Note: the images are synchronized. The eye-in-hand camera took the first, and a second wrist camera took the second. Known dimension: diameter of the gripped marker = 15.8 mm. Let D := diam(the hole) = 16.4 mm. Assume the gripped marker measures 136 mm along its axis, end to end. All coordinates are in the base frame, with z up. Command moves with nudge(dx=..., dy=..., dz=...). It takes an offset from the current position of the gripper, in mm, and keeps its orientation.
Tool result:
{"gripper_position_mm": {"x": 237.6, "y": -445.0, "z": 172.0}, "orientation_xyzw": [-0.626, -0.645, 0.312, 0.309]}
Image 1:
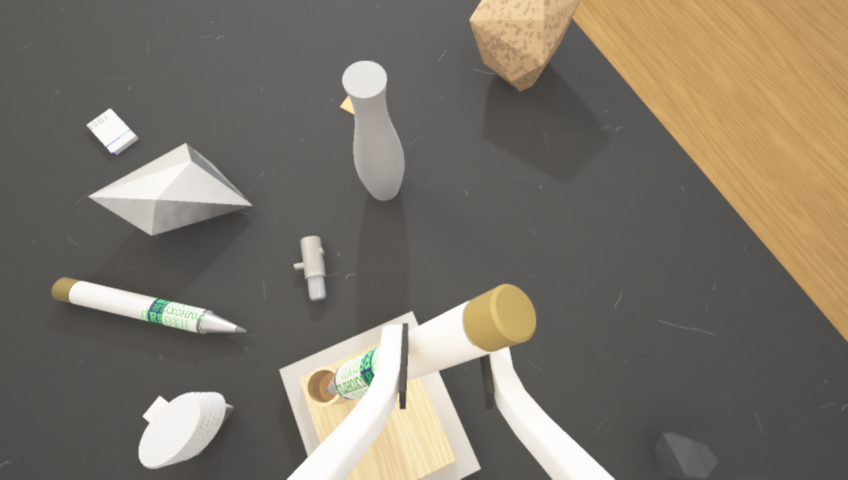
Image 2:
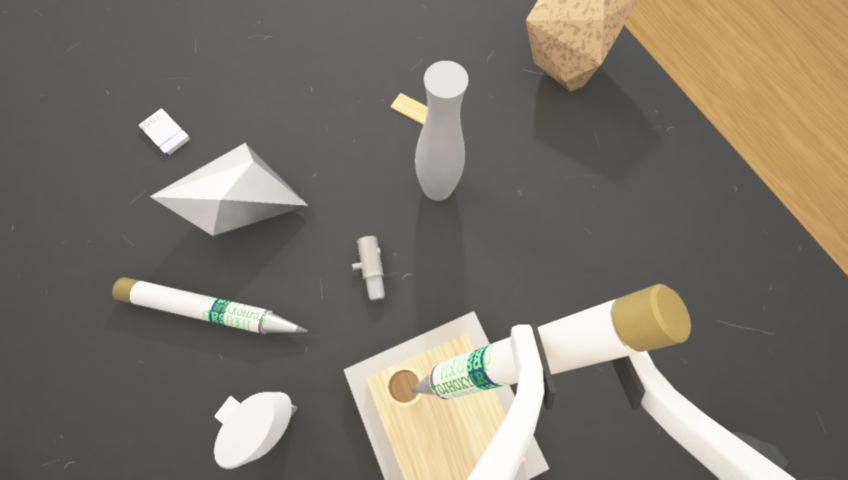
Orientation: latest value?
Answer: [-0.626, -0.645, 0.312, 0.309]

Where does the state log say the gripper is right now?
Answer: {"x": 237.6, "y": -445.0, "z": 172.0}
